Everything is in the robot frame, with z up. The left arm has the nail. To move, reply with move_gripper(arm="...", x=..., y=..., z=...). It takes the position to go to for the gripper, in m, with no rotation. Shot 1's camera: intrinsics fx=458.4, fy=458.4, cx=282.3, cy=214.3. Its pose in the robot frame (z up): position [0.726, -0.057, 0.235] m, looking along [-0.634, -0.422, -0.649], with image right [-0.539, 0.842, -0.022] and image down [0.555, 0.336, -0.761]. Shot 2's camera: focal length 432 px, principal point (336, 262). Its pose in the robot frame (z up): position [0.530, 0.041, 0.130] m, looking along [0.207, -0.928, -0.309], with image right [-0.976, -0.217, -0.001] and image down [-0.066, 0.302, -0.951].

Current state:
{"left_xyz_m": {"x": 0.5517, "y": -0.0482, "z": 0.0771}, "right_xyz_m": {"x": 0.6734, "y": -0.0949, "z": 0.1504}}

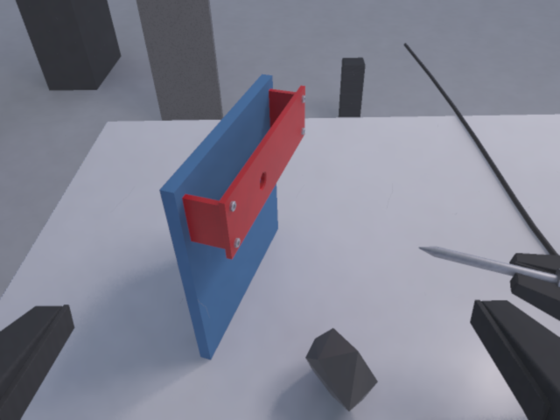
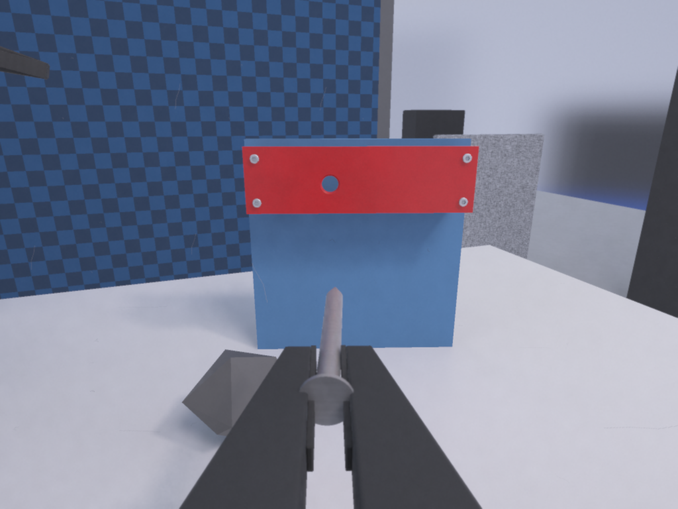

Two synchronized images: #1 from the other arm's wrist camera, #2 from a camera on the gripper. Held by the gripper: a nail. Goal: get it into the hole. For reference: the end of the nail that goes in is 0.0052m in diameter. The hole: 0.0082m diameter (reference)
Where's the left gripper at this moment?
{"x": 0.5517, "y": -0.0482, "z": 0.0771}

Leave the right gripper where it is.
move_gripper(arm="right", x=0.6734, y=-0.0949, z=0.1504)

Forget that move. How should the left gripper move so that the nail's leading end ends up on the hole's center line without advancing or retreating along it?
move_gripper(arm="left", x=0.5526, y=-0.0480, z=0.1005)
